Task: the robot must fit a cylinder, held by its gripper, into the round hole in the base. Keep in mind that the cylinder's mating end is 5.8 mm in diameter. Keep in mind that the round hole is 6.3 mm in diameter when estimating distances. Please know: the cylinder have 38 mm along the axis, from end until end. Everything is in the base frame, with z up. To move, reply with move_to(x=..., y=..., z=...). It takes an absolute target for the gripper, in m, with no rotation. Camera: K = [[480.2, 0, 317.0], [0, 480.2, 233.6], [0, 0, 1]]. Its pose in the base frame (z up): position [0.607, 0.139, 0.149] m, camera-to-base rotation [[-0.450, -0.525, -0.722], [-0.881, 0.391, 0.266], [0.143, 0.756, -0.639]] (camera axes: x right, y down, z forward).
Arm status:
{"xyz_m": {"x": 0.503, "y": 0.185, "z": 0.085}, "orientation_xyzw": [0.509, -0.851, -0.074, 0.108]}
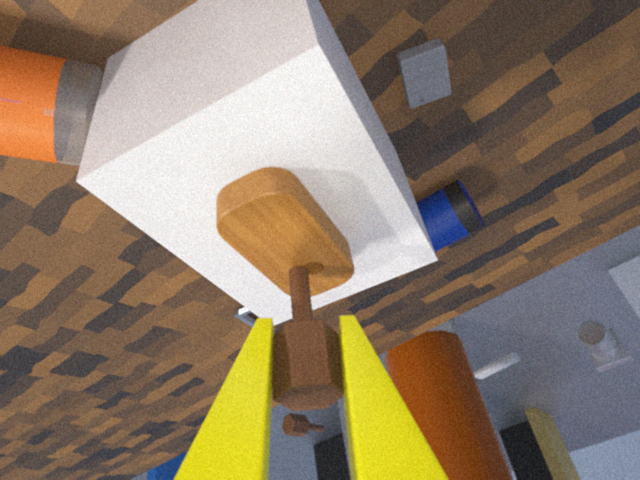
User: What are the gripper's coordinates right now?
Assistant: {"x": 0.503, "y": 0.185, "z": 0.085}
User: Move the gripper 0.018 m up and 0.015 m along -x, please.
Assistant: move_to(x=0.488, y=0.185, z=0.103)
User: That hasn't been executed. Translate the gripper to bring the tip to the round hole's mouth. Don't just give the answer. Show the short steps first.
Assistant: Now at {"x": 0.503, "y": 0.185, "z": 0.085}
Move by {"x": -0.002, "y": -0.004, "z": 0.000}
x: 0.503 - 0.002 = 0.501
y: 0.185 - 0.004 = 0.181
z: 0.085 + 0.000 = 0.085
So: move_to(x=0.501, y=0.181, z=0.085)
